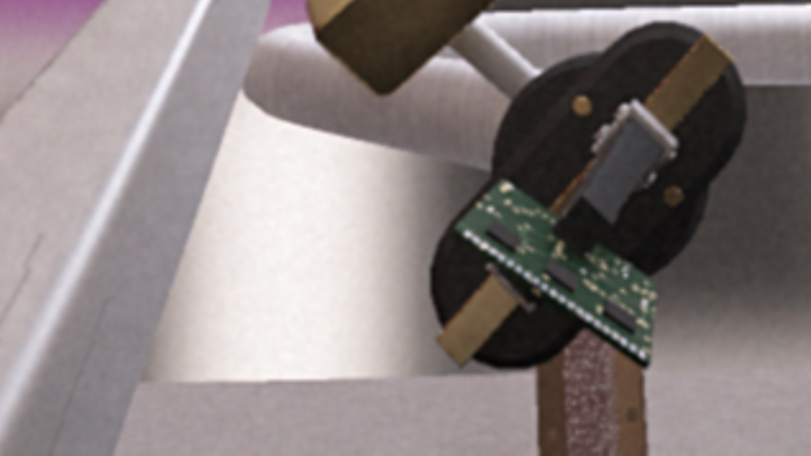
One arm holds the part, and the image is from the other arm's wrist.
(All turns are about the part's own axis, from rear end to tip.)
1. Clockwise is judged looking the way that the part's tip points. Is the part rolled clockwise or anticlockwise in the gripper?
Clockwise

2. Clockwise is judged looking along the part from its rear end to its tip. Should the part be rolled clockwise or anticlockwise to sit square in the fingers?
Anticlockwise

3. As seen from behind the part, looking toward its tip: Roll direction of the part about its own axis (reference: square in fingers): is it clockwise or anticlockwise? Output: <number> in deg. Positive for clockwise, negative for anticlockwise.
12

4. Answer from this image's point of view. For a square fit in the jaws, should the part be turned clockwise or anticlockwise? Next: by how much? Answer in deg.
Clockwise, 12 degrees
